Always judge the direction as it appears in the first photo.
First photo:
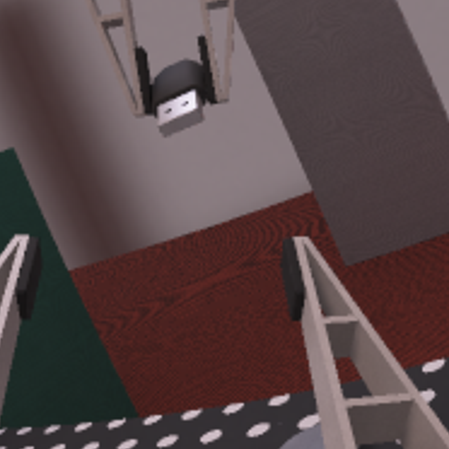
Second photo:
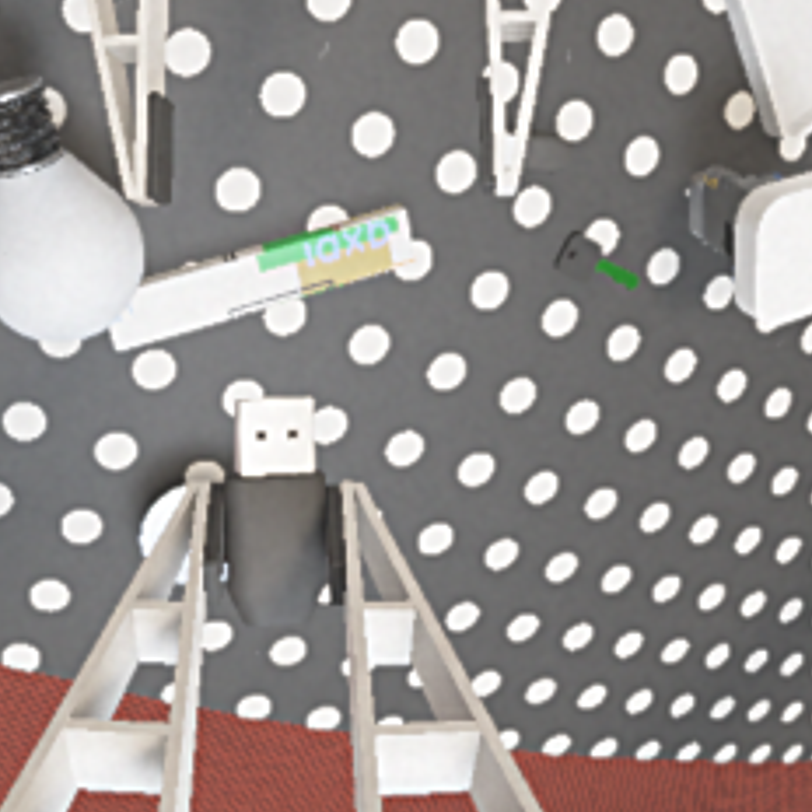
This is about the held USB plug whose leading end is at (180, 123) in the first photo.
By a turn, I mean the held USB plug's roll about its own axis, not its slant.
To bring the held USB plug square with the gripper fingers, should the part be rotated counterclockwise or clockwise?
Clockwise
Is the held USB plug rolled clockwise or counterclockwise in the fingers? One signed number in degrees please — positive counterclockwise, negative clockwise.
15
